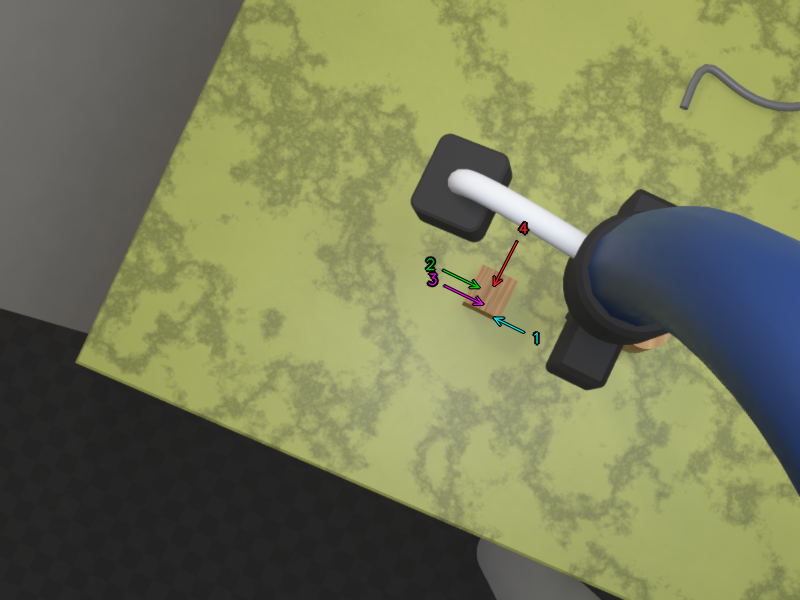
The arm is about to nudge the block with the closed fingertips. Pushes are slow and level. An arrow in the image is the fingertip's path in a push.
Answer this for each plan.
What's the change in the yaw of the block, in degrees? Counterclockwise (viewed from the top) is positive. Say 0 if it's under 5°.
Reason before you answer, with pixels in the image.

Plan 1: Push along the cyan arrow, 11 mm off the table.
Center of mass: (489, 293)
Path: (523, 332) to (494, 318)
Looking along the push, its line passes 14 mm left of the center of mass.
Pushing on the left turns it clockwise.
Answer: -18
